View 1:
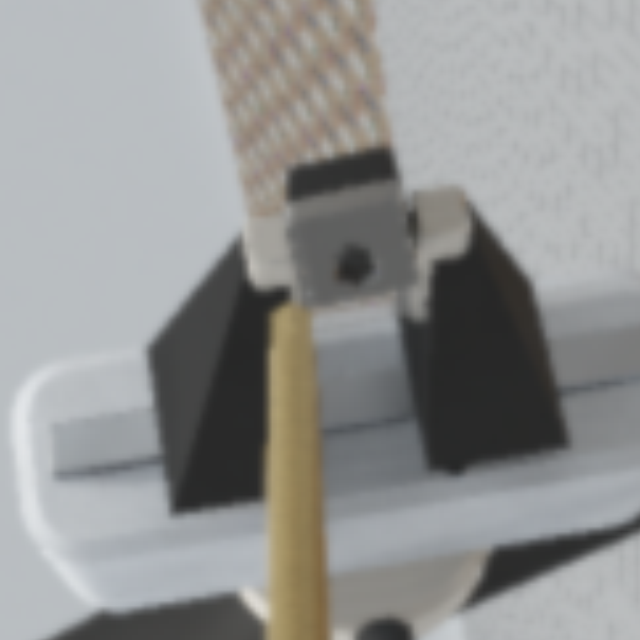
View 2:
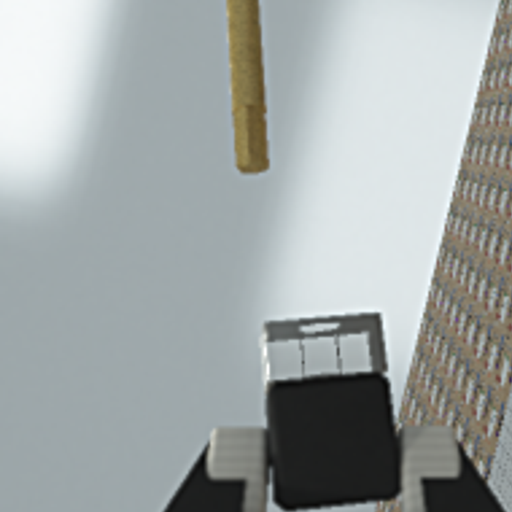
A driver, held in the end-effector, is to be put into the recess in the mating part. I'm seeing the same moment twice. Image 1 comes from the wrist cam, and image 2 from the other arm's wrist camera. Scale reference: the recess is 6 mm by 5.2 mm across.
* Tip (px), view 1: (292, 322)
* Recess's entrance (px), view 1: (355, 267)
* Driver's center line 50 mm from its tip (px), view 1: (297, 537)
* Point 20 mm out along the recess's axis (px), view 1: (359, 328)
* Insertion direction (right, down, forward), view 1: [0.02, -0.41, 0.91]
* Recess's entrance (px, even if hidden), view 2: (317, 327)
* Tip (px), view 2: (252, 169)
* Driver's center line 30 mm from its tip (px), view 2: (243, 6)
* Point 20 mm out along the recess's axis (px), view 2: (304, 196)
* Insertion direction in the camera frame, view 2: [0.10, 0.93, -0.35]
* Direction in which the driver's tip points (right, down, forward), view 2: [0.08, 0.93, -0.35]
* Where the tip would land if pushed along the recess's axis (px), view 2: (266, 339)
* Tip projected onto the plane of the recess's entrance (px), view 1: (294, 239)

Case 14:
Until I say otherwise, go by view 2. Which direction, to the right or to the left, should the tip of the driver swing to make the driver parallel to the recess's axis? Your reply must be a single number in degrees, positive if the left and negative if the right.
-1

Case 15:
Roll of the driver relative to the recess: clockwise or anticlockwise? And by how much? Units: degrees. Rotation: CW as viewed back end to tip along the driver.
Can't tell exactly from this view: probably between 39° clockwise and 6° clockwise. A closer look or another angle would help.

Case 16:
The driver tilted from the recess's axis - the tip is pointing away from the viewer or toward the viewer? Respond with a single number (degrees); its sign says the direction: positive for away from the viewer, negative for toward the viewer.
0

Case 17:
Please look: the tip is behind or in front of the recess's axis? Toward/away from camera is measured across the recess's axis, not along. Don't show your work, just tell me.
Behind

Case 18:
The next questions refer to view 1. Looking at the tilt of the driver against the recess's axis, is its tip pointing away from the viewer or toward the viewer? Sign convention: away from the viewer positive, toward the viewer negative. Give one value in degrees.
0

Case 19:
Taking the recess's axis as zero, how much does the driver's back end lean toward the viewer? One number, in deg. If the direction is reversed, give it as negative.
0
